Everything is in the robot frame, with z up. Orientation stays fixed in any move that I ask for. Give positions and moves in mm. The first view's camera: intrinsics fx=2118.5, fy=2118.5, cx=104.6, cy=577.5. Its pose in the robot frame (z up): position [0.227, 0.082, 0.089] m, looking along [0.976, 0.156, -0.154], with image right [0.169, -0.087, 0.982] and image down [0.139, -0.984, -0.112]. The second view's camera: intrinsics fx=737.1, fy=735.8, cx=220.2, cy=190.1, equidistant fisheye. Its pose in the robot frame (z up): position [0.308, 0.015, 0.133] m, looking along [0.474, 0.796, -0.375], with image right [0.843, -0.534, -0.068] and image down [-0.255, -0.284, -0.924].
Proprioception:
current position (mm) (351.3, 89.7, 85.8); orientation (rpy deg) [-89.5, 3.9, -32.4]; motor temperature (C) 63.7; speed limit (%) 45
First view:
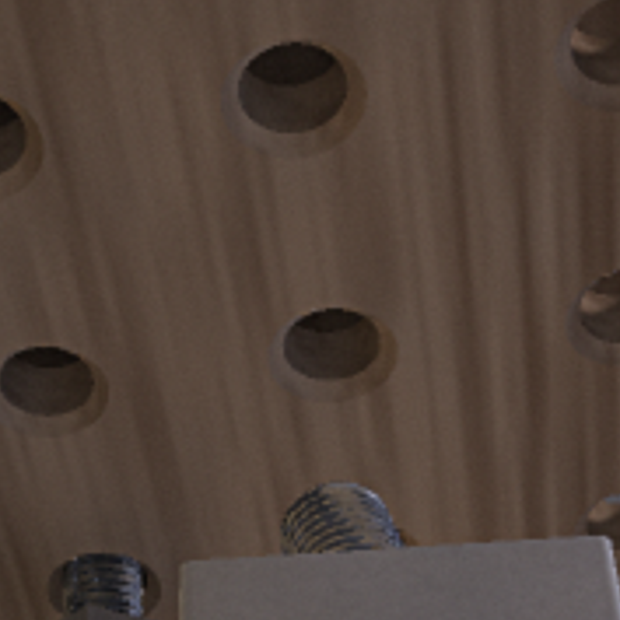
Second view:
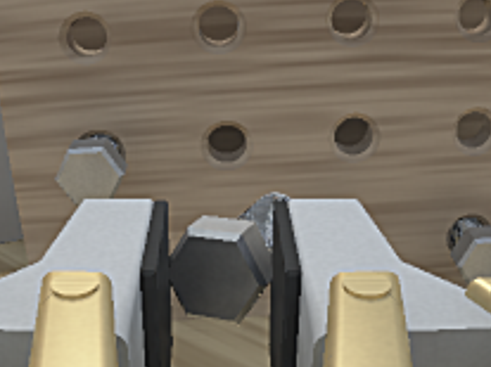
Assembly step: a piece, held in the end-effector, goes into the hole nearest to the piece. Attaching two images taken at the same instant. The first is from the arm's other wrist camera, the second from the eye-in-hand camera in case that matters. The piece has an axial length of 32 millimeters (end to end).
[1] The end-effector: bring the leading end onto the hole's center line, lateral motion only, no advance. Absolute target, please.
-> (344.4, 94.1, 85.6)
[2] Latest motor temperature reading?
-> 63.7 C
